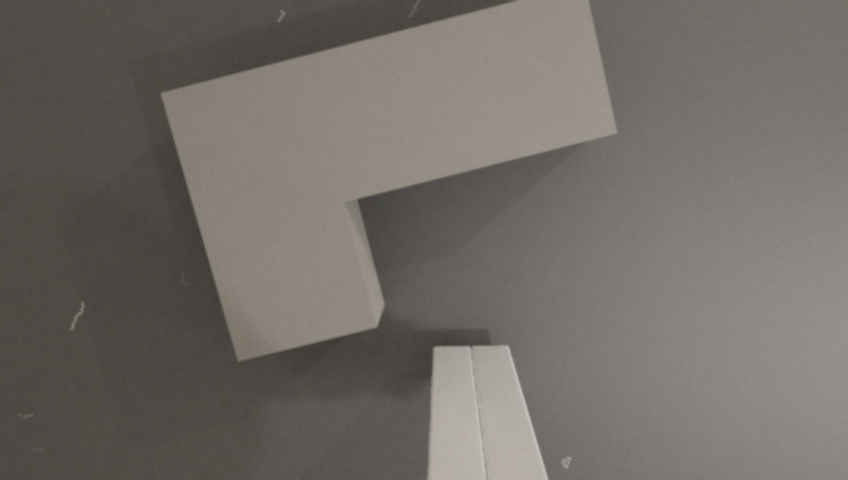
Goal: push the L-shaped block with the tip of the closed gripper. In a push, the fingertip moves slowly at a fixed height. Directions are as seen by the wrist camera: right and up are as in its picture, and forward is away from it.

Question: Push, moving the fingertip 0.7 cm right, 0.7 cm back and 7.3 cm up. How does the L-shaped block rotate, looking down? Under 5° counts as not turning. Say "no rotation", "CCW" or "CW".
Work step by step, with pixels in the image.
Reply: The push goes from (470, 366) to (502, 48).
In the image, it goes mostly up.
The center of mass is at (370, 156).
The push's line passes right of the center of mass.
Pushing up, right of the center of mass, turns it counterclockwise.
Answer: CCW
